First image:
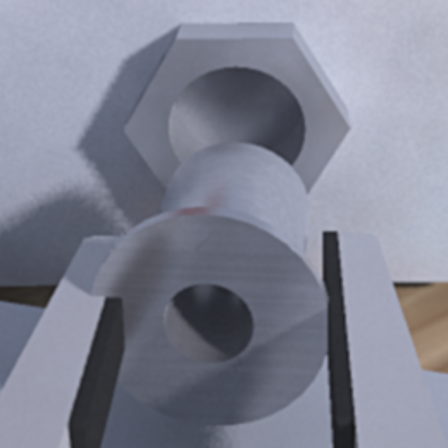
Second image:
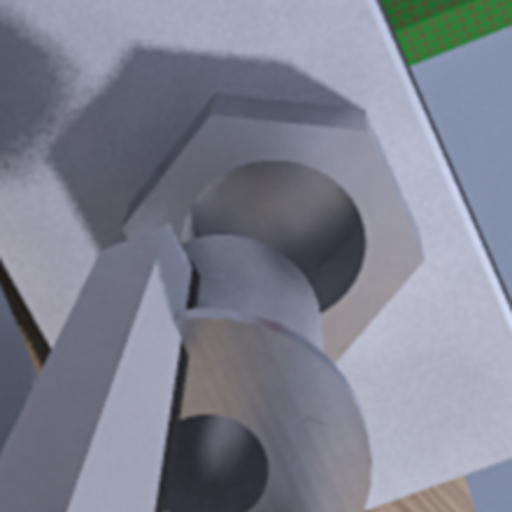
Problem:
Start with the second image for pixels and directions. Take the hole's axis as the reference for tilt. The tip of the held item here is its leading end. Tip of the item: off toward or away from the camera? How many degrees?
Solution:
Away, 5°
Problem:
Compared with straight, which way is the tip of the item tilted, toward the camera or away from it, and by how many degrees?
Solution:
Away from the camera, 5°
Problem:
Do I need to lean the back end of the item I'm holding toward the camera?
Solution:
No.
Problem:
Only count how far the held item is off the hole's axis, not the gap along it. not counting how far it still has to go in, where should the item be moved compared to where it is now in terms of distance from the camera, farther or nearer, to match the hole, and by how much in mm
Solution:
nearer, 4.0 mm
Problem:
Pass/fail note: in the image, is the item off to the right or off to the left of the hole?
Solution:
Off to the left
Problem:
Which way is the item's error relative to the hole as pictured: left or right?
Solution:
Left
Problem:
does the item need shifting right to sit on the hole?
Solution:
yes
